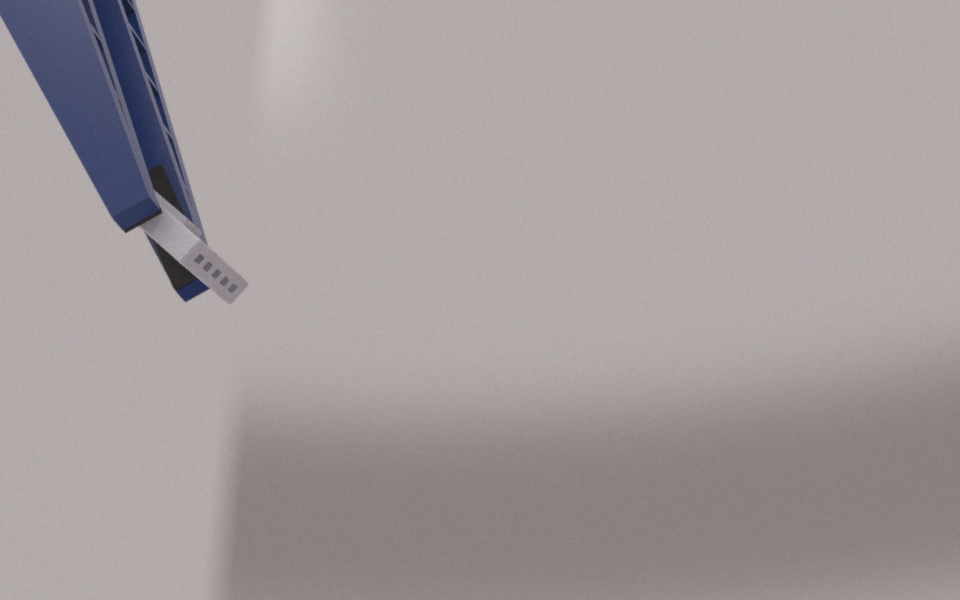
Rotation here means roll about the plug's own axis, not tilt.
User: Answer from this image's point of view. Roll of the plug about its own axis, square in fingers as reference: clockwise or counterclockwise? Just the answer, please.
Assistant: Counterclockwise
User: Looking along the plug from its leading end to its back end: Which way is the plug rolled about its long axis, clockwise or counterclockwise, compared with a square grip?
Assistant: Counterclockwise
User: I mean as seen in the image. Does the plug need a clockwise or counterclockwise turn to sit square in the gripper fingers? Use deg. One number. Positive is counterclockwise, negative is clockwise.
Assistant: -6.7
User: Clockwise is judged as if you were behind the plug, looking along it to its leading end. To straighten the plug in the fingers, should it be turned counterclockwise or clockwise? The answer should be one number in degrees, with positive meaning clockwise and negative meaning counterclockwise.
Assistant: -6.7
